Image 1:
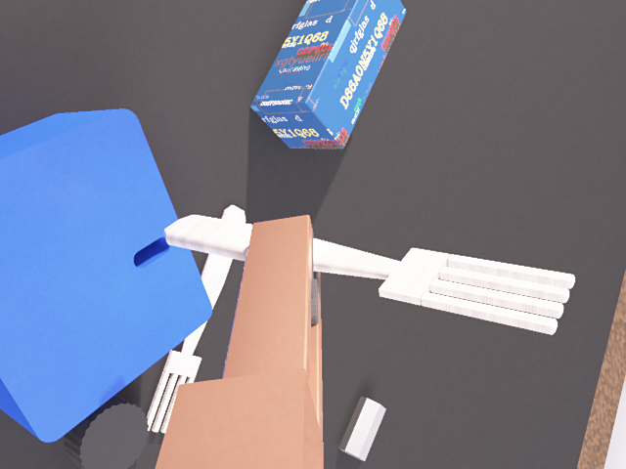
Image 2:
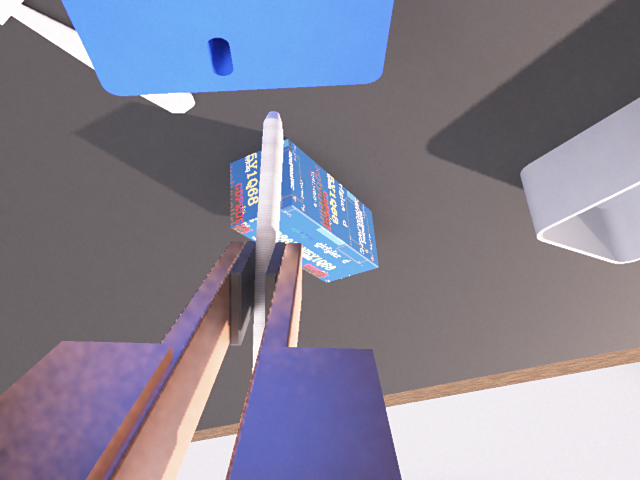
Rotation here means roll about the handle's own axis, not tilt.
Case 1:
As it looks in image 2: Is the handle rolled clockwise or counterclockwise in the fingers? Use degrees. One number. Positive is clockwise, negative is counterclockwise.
0.0
